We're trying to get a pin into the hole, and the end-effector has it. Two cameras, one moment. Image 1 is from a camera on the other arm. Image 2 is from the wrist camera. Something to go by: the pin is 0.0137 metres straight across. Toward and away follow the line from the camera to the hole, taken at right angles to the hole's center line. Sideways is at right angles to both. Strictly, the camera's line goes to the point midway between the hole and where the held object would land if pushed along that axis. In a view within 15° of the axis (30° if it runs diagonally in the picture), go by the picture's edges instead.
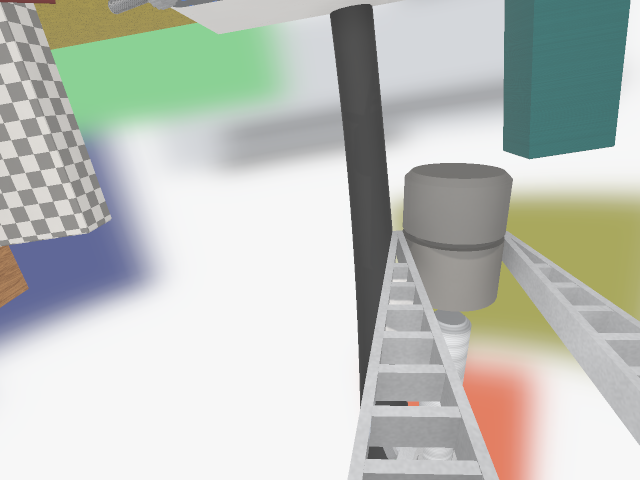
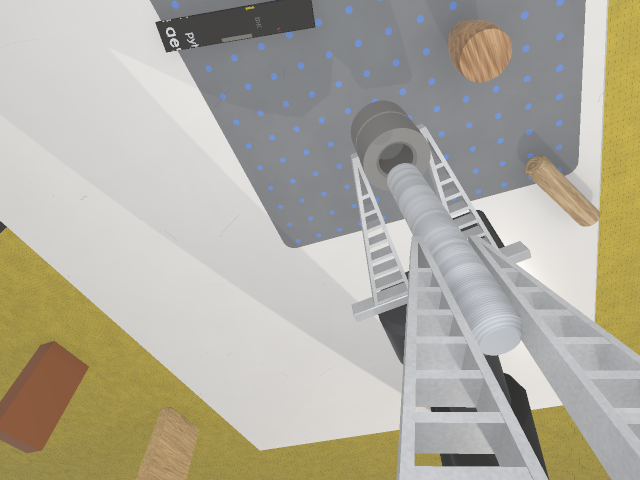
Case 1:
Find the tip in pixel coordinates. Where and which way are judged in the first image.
[449, 316]

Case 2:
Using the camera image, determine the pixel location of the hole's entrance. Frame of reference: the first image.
[446, 287]

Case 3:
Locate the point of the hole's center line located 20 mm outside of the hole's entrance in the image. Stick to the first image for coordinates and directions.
[442, 340]

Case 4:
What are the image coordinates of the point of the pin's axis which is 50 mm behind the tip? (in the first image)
[435, 431]

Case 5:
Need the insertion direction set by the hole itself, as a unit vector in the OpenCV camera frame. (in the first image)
[-0.04, -0.94, -0.34]

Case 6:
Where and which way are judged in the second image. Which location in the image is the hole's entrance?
[396, 161]

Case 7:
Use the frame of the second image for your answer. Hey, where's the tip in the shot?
[401, 176]

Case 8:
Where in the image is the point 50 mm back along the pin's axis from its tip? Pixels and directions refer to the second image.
[444, 246]

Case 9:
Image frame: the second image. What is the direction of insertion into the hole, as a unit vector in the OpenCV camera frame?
[-0.08, -0.60, 0.80]

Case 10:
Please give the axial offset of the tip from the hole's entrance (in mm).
9.1 mm

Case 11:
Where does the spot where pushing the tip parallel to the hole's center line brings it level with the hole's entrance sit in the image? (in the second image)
[396, 166]

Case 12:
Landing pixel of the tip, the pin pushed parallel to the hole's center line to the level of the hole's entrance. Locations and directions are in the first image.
[452, 291]

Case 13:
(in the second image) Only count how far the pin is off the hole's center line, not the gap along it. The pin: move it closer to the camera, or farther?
Closer

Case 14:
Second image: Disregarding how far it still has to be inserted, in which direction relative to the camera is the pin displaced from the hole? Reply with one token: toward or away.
away

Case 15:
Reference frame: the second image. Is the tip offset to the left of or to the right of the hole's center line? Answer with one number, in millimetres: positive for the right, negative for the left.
-1.3

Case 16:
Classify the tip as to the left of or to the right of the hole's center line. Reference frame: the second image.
left

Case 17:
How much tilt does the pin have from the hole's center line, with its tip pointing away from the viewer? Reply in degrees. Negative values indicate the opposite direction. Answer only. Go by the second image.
2

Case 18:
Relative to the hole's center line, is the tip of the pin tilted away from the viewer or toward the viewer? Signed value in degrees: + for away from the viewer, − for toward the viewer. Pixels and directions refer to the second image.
2

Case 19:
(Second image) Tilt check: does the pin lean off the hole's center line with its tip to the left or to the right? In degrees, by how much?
left, 1°

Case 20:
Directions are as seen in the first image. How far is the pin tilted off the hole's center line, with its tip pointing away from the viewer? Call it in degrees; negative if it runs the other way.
-1
